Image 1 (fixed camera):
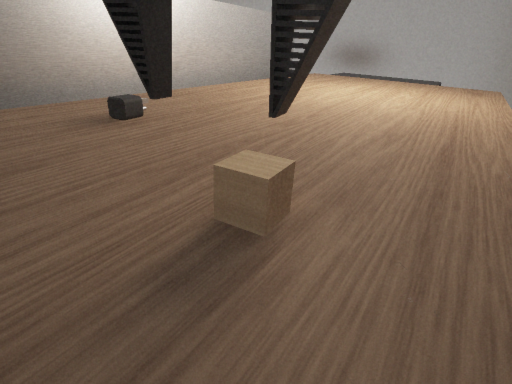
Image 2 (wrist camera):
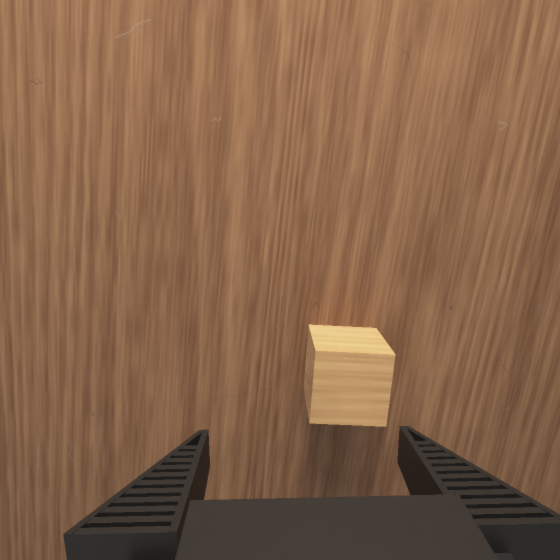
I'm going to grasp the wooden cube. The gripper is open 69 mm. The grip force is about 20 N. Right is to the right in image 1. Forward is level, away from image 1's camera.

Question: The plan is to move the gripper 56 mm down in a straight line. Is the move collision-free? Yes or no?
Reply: No
